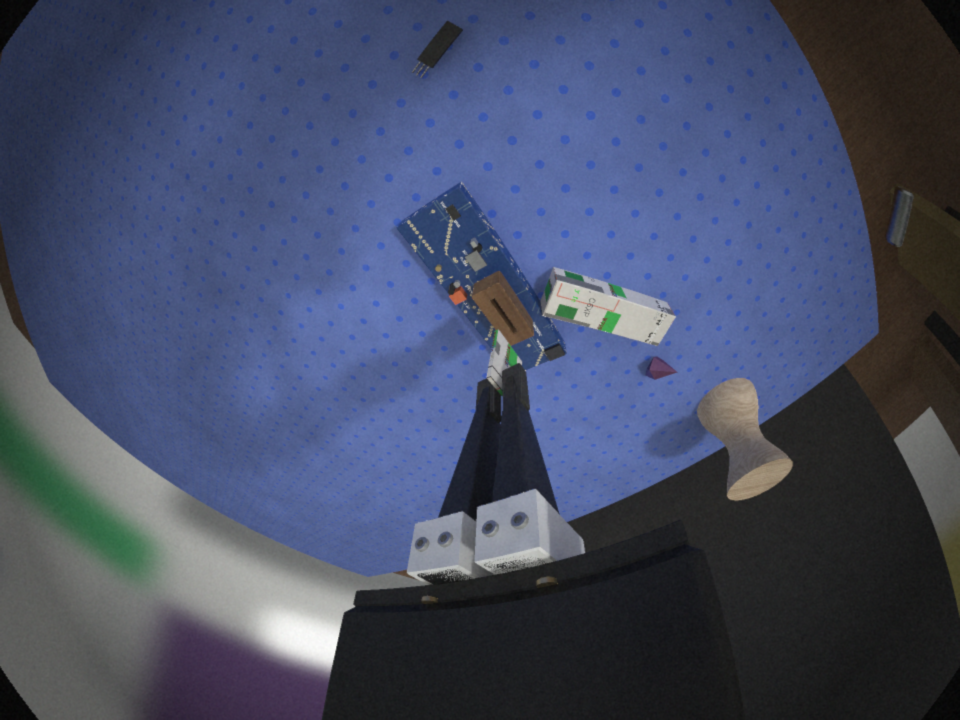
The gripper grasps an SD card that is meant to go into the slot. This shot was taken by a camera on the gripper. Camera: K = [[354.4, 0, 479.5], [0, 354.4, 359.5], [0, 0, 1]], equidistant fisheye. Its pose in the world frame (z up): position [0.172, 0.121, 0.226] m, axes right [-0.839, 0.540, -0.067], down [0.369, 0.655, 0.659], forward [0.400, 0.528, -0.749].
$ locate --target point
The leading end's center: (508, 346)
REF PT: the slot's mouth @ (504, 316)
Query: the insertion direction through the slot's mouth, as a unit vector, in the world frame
[0.00, 0.00, -1.00]
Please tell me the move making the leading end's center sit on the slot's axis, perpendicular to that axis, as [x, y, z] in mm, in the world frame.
[0.0, -5.4, 0.0]
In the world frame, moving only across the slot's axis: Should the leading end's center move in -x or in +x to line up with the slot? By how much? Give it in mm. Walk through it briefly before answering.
Move right ≈ -2.7 mm, along [-0.86, 0.51, 0.00]
Move away from the camera ≈ -4.6 mm, along [0.51, 0.86, 0.00]
x: -2.7 × -0.86 + -4.6 × 0.51 = 0.0 mm
Answer: 0.0 mm
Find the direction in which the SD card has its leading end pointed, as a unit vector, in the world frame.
[-0.09, 0.00, -1.00]
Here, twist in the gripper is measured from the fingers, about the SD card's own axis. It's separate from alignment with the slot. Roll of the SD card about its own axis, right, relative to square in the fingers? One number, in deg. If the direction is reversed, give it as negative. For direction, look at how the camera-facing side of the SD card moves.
0
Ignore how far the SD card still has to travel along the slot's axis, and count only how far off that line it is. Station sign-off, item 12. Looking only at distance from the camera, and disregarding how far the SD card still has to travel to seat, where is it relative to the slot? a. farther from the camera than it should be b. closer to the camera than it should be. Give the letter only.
a
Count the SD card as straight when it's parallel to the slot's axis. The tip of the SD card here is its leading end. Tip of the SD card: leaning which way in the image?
Right
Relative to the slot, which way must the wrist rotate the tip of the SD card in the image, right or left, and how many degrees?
Left, 4 degrees
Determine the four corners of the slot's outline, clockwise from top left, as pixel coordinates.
(489, 301), (494, 299), (517, 331), (513, 333)
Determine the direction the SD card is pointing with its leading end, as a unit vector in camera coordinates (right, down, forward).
[0.14, -0.69, 0.71]
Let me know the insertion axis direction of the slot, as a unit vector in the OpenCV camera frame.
[0.07, -0.66, 0.75]
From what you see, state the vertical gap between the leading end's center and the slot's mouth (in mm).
19.5 mm
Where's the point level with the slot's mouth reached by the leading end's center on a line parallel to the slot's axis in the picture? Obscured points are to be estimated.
(509, 324)
